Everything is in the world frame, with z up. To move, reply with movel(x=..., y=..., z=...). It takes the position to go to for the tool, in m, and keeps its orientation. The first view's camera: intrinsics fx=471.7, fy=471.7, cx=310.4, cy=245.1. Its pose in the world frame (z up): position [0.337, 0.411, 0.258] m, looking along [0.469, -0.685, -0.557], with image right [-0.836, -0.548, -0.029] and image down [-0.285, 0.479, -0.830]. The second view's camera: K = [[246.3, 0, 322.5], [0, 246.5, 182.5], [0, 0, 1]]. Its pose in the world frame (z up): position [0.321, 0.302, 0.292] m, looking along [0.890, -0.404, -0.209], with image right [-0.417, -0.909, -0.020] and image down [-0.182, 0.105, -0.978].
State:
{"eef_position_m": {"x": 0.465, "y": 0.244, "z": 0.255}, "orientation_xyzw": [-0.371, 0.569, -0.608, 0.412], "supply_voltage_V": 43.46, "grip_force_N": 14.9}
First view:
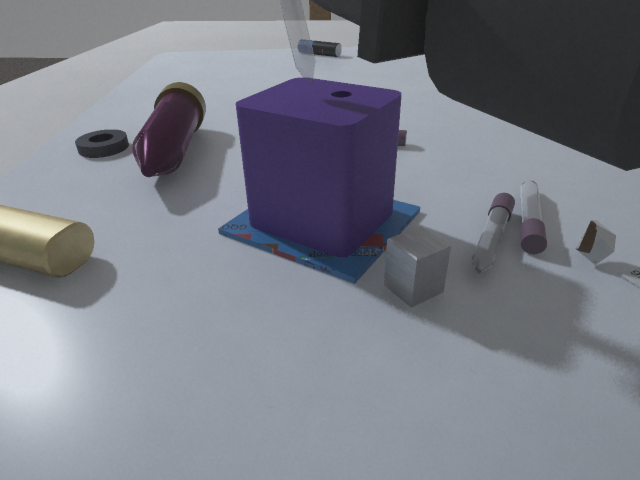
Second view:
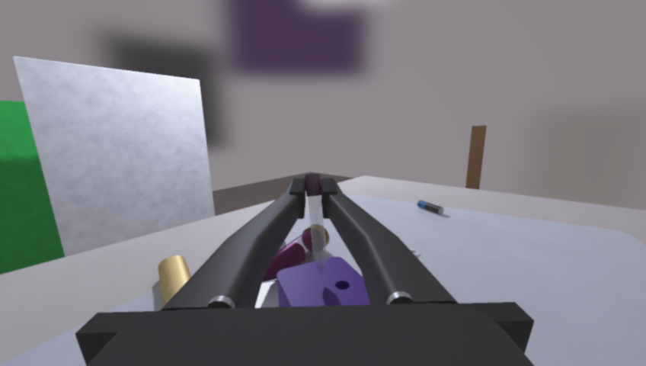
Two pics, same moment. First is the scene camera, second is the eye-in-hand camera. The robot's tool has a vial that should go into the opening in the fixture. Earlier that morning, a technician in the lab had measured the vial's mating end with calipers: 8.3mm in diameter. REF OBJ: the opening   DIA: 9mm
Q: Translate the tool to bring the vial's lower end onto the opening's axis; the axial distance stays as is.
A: movel(x=0.456, y=0.235, z=0.255)
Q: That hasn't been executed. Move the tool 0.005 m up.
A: movel(x=0.465, y=0.244, z=0.260)
